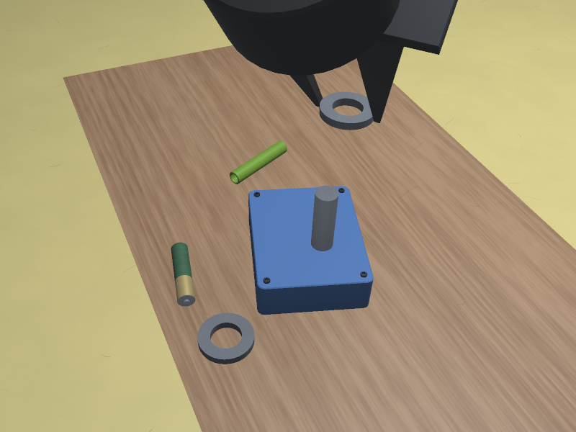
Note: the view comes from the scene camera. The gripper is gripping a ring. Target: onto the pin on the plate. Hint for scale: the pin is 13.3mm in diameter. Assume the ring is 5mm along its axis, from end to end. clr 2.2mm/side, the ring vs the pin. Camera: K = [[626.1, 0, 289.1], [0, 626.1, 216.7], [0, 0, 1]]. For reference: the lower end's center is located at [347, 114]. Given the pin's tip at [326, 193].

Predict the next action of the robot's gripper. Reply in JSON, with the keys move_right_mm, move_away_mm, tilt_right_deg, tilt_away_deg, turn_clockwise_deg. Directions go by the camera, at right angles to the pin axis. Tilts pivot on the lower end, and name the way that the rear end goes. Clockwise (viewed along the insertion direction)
{"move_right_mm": -6.5, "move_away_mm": -35.2, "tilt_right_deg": 0, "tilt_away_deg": 0, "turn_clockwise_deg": 0}
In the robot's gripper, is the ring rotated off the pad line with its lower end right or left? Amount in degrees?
Hard to tell from this view: somewhere between 4 degrees left and 24 degrees right. I'd look again from closer, or from another side.
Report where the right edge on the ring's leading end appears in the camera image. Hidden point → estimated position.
[374, 116]
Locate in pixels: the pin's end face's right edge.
[338, 194]
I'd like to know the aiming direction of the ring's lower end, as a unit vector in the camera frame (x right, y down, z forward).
[-0.03, 0.73, 0.68]
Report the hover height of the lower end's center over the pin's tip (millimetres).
30.0 mm
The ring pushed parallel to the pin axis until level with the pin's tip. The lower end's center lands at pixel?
[342, 156]
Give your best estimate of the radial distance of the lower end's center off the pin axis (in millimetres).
35.8 mm
